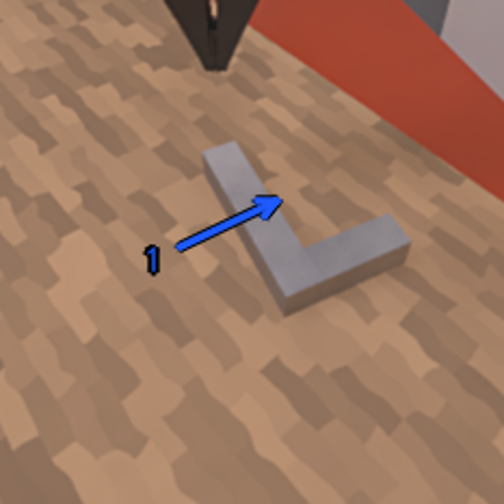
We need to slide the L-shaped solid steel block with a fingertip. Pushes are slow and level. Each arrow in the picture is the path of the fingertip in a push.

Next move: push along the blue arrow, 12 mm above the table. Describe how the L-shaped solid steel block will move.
It slides, and turns clockwise by about 30° (seen from above).
